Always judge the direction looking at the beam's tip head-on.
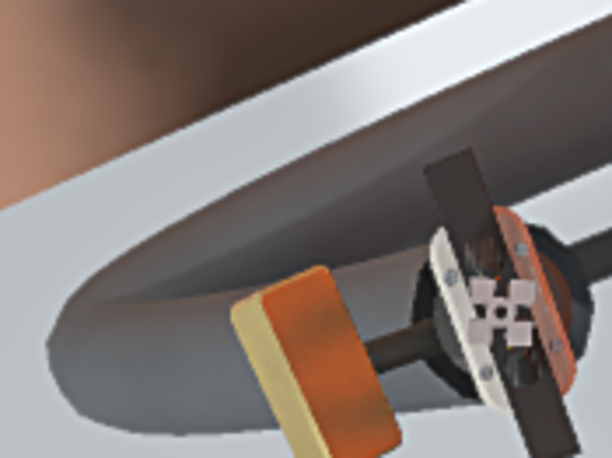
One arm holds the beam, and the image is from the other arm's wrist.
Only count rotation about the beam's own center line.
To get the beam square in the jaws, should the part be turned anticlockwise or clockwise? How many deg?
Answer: Anticlockwise, 24°
